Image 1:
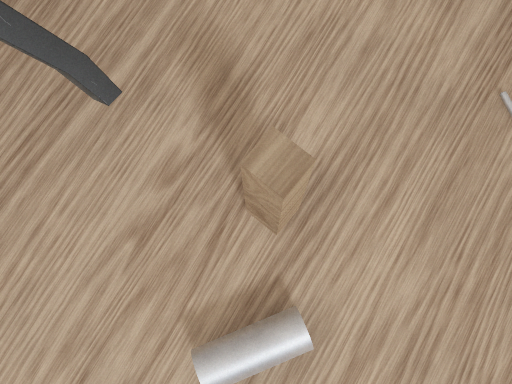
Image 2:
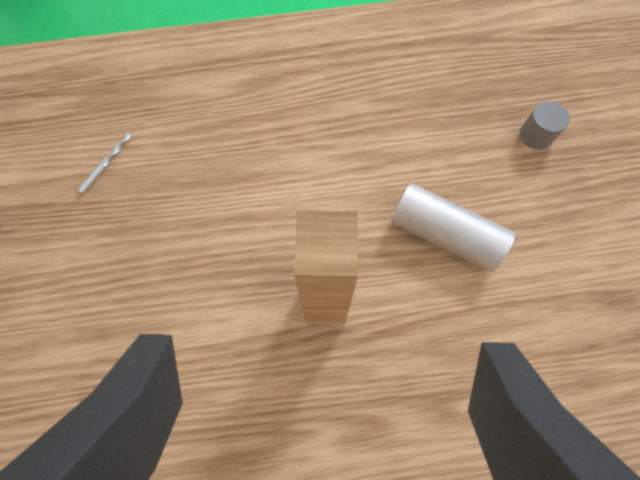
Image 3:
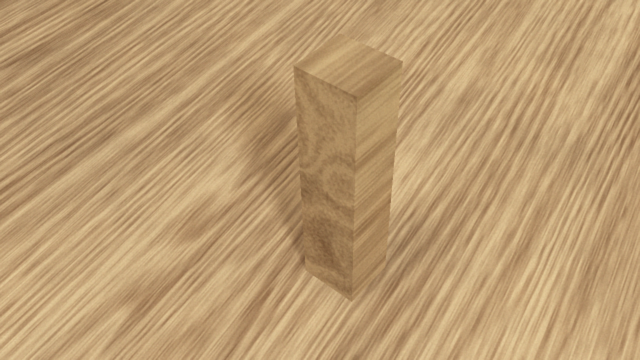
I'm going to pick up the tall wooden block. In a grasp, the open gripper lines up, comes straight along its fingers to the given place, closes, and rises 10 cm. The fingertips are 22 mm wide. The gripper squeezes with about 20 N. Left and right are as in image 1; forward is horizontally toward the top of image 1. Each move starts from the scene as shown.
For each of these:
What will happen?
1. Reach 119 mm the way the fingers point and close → It's held firmly, and lifts cleanly.
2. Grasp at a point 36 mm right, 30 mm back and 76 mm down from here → It's held firmly, and lifts cleanly.
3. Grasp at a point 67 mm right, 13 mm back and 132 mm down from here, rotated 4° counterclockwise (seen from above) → A finger hits the tall wooden block on the way in.
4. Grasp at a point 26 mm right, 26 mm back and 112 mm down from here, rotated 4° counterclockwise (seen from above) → A finger catches its edge, and pushes it aside.
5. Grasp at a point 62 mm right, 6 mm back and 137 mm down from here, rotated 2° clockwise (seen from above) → A finger hits the tall wooden block on the way in.
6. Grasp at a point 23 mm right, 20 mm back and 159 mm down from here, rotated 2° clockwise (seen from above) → The fingers miss it, and close on air.
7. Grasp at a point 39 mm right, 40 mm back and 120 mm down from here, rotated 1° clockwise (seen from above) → It's held firmly, and lifts cleanly.
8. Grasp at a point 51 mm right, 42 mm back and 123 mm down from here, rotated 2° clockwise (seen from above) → It's held firmly, and lifts cleanly.
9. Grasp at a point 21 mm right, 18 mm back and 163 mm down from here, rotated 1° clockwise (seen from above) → The fingers miss it, and close on air.
